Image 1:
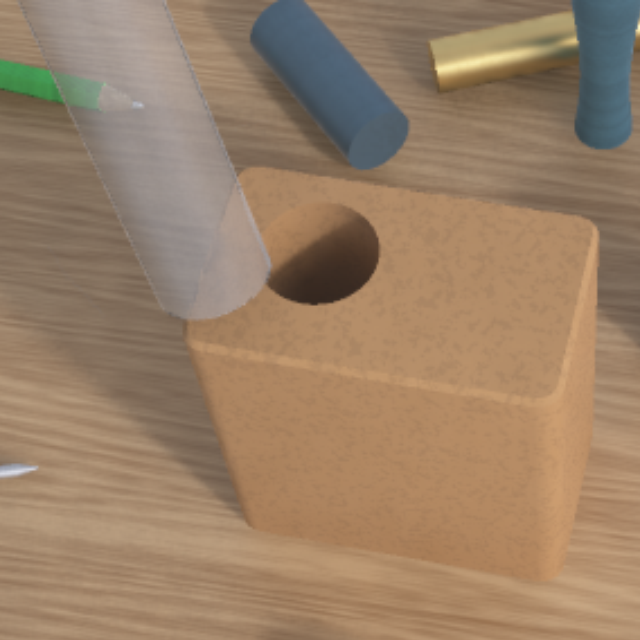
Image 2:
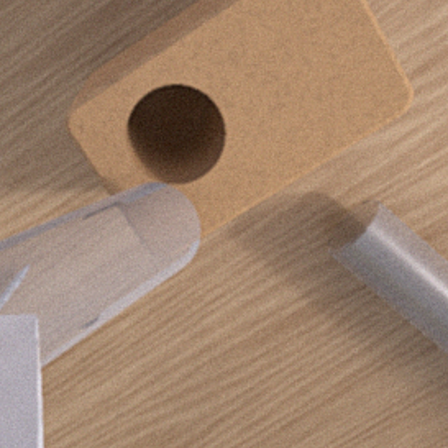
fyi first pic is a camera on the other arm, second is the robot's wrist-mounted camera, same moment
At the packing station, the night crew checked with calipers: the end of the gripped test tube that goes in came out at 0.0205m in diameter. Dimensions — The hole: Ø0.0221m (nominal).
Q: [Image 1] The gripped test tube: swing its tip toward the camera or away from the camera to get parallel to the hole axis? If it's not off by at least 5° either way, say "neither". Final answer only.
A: away

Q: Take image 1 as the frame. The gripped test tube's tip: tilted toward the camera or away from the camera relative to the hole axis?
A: toward

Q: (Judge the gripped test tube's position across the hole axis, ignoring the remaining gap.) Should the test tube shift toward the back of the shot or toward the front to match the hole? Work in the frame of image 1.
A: Toward the back

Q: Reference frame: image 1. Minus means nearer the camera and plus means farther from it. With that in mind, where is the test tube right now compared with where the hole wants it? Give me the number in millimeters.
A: -6 mm

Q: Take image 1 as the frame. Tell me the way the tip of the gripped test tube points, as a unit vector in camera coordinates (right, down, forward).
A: [0.23, 0.67, 0.70]

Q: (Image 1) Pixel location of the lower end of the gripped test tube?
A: (216, 284)

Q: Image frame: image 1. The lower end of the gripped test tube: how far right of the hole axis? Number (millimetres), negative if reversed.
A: -19

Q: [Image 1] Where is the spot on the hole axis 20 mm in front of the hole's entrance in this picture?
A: (304, 183)

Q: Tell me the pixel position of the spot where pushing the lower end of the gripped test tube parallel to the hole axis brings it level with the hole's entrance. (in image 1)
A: (222, 305)

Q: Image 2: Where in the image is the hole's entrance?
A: (175, 135)

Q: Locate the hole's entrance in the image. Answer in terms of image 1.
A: (318, 252)

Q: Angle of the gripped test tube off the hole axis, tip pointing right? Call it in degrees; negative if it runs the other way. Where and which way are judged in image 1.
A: 7

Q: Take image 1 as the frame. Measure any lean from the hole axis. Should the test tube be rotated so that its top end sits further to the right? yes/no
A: yes

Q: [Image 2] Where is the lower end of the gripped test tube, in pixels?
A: (157, 228)

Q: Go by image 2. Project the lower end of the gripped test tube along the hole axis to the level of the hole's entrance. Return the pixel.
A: (157, 220)

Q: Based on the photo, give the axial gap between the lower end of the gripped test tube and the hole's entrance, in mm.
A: 6 mm

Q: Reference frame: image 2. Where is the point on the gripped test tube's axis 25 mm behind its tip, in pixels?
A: (112, 252)

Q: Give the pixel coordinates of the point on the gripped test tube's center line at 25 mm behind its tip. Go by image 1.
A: (164, 165)

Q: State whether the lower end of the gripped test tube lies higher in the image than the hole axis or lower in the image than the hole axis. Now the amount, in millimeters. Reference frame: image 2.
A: lower, 19 mm

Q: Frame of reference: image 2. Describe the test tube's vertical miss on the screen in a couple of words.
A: Too far down

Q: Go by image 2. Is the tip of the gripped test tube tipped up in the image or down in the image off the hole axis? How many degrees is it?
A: down, 4°

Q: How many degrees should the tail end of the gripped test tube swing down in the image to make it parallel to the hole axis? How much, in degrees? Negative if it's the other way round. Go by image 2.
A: 4
